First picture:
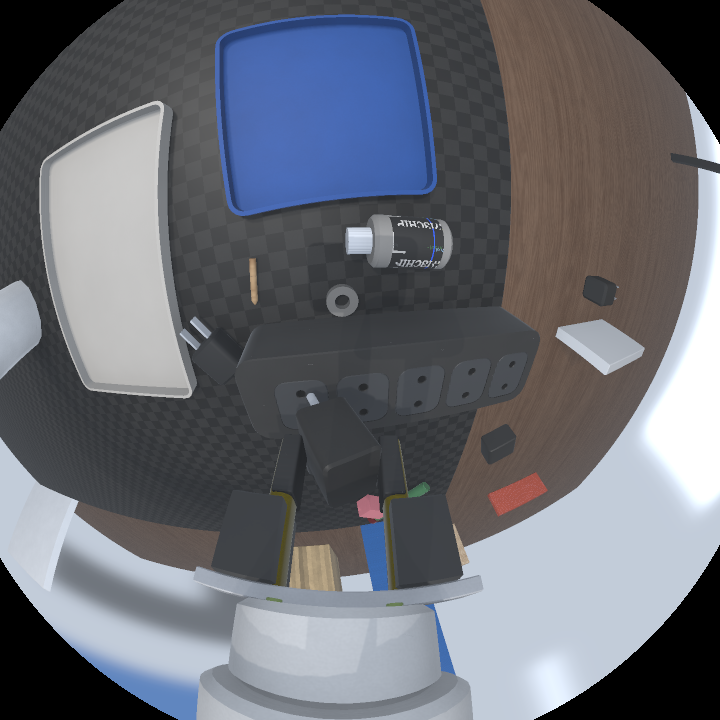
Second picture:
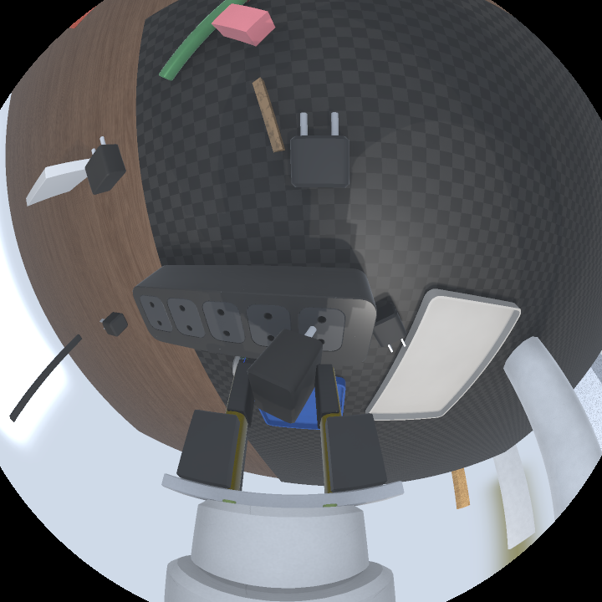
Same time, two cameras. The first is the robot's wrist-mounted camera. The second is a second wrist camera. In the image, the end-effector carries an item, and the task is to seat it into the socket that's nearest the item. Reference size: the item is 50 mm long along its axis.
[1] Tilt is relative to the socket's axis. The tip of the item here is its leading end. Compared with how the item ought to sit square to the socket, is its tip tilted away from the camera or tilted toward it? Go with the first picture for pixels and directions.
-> Away from the camera
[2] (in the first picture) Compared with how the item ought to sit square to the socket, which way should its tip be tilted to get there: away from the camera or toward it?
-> Toward it
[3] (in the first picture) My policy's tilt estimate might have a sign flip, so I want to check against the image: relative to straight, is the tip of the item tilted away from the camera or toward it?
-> The tip is tilted away from the camera.
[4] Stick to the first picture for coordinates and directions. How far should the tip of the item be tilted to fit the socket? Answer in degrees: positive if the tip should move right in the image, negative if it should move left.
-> +19°
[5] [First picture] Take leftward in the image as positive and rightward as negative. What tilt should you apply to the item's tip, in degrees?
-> -19°
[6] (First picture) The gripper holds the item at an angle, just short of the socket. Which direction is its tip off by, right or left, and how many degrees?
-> Left, 19 degrees
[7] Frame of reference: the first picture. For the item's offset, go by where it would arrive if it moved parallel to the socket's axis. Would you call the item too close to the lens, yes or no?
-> Yes
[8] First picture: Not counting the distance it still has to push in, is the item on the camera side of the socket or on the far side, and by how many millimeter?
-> On the camera side, 3.5 mm.
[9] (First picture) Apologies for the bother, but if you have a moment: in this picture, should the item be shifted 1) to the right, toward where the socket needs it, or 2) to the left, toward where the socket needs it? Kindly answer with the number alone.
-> 2
